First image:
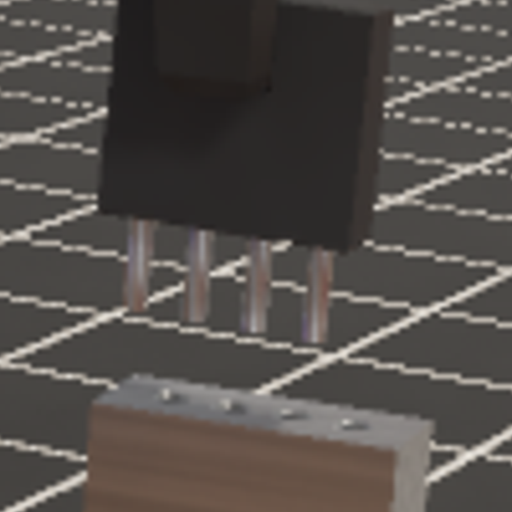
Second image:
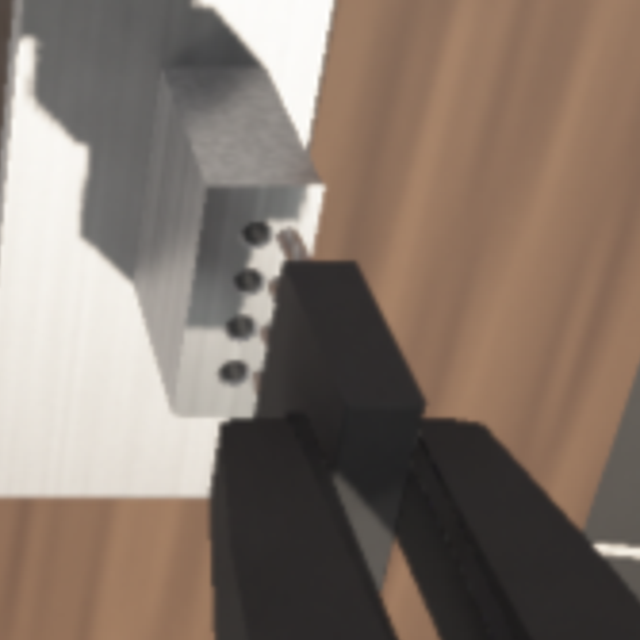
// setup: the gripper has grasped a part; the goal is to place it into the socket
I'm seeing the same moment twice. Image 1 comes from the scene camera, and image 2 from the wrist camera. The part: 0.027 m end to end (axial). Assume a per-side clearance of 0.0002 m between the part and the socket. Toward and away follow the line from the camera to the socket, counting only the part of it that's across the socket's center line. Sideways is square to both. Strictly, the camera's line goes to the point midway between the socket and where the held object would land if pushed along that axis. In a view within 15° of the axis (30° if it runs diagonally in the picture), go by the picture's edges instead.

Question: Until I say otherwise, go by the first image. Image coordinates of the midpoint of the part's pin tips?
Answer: (222, 324)
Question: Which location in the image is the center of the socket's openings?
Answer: (262, 411)
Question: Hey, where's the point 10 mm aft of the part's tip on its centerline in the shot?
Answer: (235, 201)
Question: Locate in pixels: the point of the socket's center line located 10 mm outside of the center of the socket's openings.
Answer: (271, 288)
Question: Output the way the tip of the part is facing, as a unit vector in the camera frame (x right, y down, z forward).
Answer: [-0.10, 0.99, 0.05]
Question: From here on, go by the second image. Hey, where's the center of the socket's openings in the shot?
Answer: (245, 305)
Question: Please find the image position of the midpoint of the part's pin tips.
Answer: (274, 308)
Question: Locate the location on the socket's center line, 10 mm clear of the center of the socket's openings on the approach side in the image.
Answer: (269, 370)
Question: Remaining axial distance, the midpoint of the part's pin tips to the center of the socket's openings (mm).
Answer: 6.4 mm
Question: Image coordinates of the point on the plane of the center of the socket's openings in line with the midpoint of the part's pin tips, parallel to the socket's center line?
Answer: (258, 268)
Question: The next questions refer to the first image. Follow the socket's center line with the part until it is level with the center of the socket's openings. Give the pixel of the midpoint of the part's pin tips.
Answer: (217, 402)
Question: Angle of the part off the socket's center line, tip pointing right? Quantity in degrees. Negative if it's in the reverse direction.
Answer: -2
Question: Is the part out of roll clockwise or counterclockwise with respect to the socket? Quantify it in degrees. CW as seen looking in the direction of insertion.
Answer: 0°
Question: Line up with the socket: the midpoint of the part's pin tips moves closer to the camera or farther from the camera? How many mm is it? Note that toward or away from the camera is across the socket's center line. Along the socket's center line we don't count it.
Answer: 1.8 mm closer
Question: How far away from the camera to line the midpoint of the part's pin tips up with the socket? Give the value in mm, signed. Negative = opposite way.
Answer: -1.8
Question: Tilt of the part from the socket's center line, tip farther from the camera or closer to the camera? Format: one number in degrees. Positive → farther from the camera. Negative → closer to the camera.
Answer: -1
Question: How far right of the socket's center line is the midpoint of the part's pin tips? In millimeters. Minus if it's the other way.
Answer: -3.7
